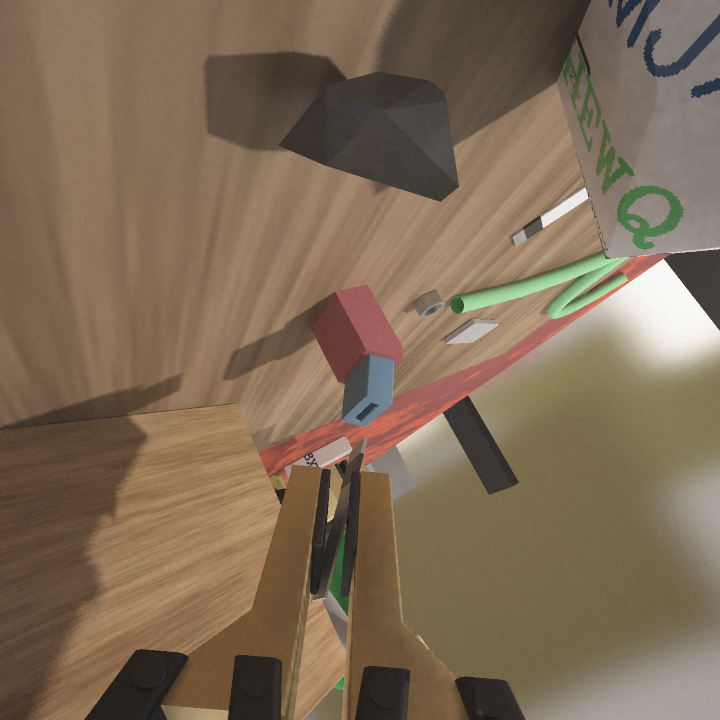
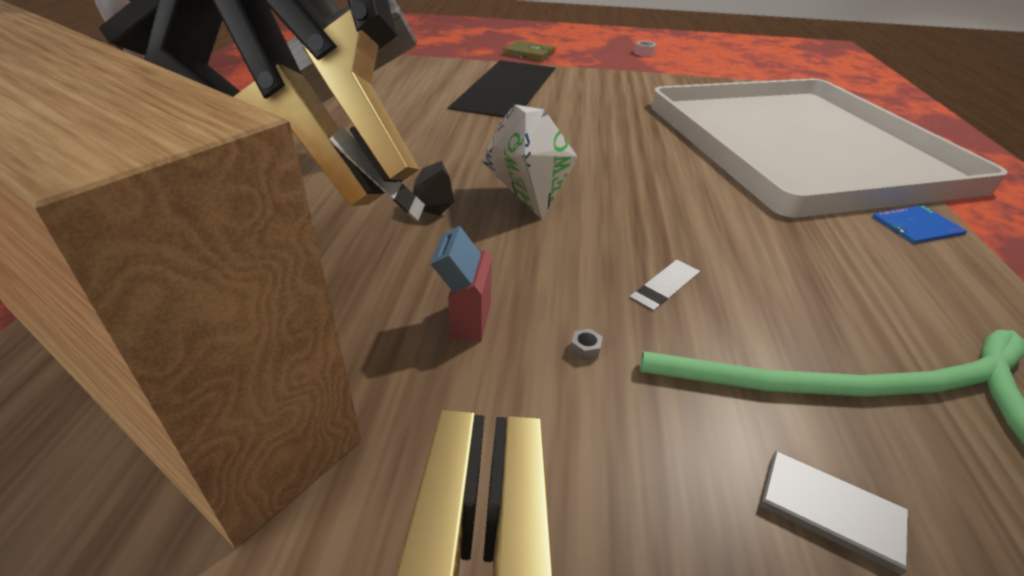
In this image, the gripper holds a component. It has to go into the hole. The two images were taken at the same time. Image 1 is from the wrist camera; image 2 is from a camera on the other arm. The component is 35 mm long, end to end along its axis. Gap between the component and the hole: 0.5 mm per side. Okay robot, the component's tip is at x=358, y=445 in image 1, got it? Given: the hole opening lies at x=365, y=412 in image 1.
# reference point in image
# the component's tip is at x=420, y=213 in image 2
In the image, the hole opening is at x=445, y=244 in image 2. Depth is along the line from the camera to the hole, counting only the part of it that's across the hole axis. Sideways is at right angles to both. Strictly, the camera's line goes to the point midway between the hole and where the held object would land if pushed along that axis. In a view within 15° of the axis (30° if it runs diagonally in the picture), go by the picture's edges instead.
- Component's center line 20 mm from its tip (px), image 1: x=337, y=526
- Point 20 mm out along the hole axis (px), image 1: x=360, y=487
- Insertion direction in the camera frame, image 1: [0.07, -0.85, 0.52]
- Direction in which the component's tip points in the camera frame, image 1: [0.23, -0.80, 0.56]
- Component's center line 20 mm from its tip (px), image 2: x=373, y=168
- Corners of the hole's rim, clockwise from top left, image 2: x=447, y=235, x=451, y=233, x=443, y=253, x=438, y=255
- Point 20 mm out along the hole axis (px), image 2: x=407, y=195
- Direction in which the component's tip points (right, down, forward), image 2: [0.66, 0.63, 0.41]
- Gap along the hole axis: 11.5 mm
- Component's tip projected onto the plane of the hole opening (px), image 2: x=441, y=239
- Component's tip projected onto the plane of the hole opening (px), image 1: x=362, y=403

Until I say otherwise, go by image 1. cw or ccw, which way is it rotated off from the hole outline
ccw

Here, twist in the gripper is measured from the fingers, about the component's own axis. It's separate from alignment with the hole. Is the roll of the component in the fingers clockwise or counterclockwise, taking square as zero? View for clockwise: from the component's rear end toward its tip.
Clockwise

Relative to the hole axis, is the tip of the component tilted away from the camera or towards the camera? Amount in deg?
3° away

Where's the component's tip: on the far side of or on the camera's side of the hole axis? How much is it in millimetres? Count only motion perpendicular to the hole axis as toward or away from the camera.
5.7 mm to the camera's side

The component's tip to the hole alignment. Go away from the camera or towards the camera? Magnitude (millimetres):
5.7 mm away

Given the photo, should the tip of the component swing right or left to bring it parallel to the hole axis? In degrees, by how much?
10° left

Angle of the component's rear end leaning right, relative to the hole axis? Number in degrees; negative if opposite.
-10

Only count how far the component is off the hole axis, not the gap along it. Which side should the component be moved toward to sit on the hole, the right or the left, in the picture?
right

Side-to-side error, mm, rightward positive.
-1.1 mm
